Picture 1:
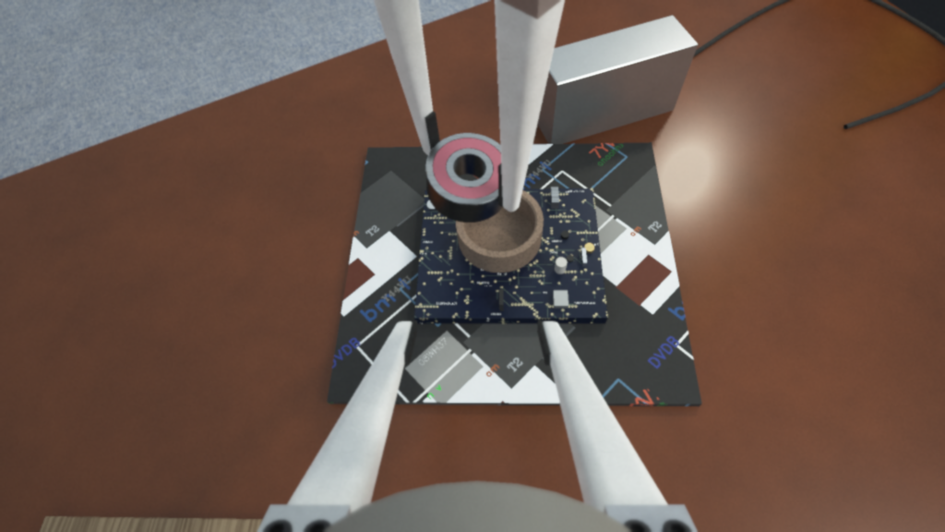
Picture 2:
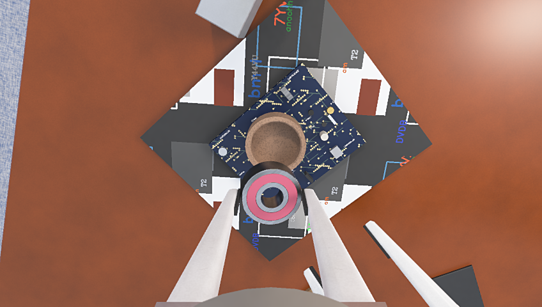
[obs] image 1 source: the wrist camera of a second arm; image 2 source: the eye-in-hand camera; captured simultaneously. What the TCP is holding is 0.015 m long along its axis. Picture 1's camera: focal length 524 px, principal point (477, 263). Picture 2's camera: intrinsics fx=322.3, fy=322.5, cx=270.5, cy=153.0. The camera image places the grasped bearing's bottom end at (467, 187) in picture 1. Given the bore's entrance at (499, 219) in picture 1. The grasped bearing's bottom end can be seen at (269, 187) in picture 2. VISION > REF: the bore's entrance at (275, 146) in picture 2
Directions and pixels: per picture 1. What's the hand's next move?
Swing the grasped bearing's tail end 6.7° left and 4.2° away from the camera, pivoting on its leading end. Shift the grasped bearing 14.8 mm right and 8.1 mm away from the camera. Then push it straight in.
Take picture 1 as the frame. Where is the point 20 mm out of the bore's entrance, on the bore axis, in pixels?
(498, 197)
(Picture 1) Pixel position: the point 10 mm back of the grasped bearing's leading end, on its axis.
(469, 174)
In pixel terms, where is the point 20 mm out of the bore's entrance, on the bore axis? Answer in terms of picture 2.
(276, 155)
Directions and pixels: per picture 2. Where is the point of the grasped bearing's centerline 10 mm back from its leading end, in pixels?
(271, 194)
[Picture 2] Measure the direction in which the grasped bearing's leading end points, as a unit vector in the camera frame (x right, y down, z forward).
[-0.13, -0.30, 0.94]
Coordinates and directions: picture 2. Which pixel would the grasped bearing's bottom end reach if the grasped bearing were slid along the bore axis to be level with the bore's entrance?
(269, 165)
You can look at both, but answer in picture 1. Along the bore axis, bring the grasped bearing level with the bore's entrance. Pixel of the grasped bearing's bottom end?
(472, 233)
